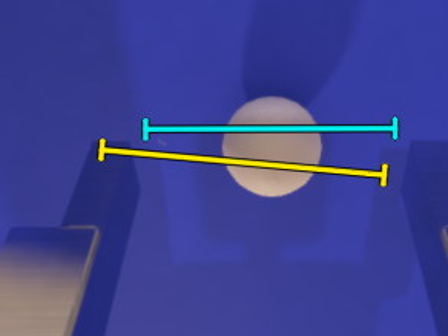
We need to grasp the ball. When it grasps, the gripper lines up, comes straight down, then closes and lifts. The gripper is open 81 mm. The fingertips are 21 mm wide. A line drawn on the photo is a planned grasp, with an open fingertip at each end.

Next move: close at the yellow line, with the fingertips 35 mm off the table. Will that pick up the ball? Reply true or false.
false
